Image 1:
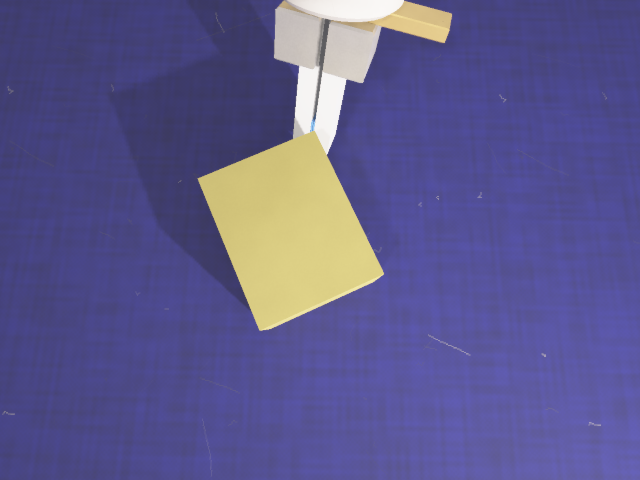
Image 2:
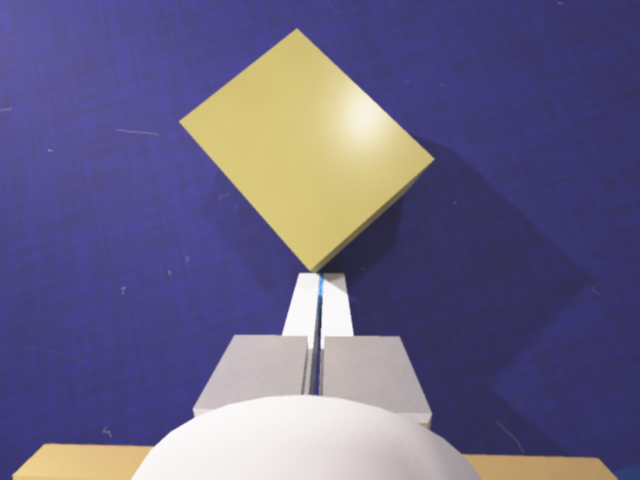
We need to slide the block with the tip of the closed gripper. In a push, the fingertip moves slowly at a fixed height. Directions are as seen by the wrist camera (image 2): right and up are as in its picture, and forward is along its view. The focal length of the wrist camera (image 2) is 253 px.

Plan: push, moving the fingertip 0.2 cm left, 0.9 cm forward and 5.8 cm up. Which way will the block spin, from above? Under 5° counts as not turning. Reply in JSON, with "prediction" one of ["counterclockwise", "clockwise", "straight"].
{"prediction": "straight"}

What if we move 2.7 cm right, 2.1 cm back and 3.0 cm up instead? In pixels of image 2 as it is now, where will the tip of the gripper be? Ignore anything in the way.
(391, 228)
